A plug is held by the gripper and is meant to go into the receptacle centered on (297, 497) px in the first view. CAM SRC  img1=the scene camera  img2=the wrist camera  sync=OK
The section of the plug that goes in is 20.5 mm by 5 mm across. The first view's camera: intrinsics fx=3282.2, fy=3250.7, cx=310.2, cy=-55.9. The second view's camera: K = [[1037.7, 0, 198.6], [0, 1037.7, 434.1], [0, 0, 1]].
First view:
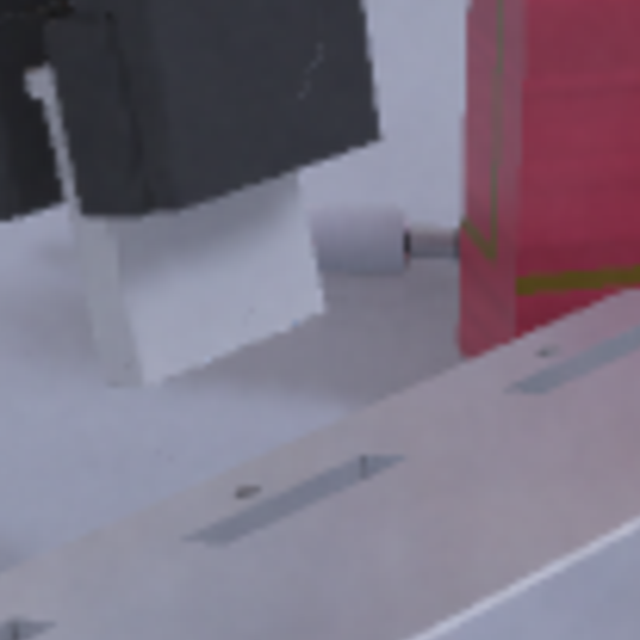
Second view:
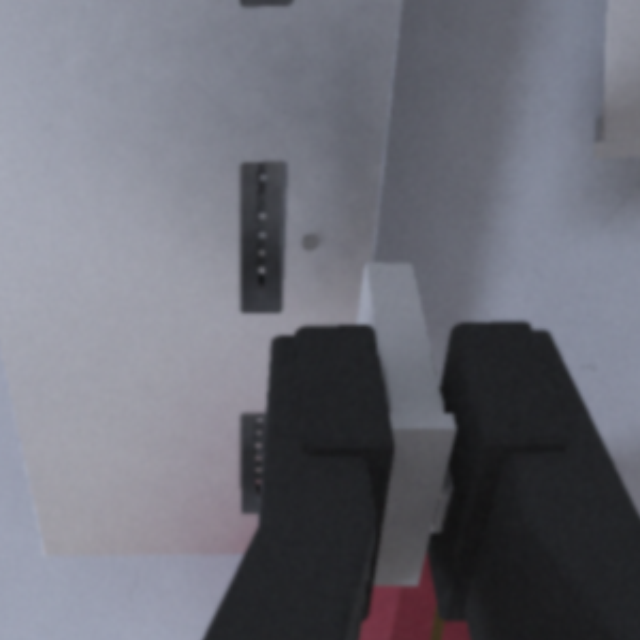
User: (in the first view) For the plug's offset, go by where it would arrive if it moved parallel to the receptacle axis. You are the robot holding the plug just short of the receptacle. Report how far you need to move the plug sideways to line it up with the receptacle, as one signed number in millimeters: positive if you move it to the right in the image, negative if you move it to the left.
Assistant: +3.8 mm
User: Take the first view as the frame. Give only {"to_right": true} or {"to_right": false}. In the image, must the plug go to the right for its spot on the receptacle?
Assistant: {"to_right": true}
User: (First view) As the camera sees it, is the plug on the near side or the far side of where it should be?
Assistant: the far side
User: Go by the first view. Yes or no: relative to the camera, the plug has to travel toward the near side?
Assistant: Yes
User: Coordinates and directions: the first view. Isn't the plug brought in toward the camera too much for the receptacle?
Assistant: No
